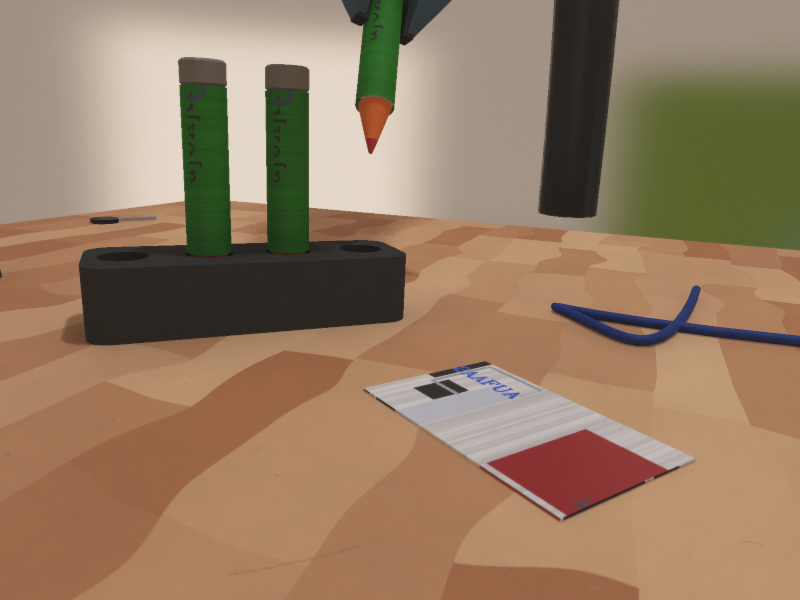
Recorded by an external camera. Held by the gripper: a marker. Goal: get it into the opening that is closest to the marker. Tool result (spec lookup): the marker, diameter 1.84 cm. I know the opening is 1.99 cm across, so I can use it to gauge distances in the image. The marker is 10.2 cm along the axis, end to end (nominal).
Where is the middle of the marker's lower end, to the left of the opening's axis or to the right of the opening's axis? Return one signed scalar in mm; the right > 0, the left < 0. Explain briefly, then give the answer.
Bottom at [370, 153], opening at [360, 248]
Gap along the axis ≈ 43.9 mm
Pushed straight in, it lands at [367, 248]
Its miss has a component of 7.9 px to the right
Scale that way ≈ 2.12 px/mm
Offset = 7.9 / 2.12 = 3.7 mm
=> 3.7

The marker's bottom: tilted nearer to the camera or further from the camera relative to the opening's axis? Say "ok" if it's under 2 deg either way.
nearer

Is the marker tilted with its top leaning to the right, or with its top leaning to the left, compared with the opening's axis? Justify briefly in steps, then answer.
Bottom at [370, 153]
50 mm back along its center line: [379, 60]
If it were straight, that would be at [373, 35]
The difference has a component of 6.7 px to the right
At about 2.19 px/mm, that's 6.7 / 2.19 = 3.1 mm
Its top leans asin(3.1 / 50) = 4° that way, so its bottom points to the left
=> right
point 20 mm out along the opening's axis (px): [361, 205]
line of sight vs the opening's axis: 80 deg
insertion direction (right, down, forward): [-0.04, 0.97, 0.26]
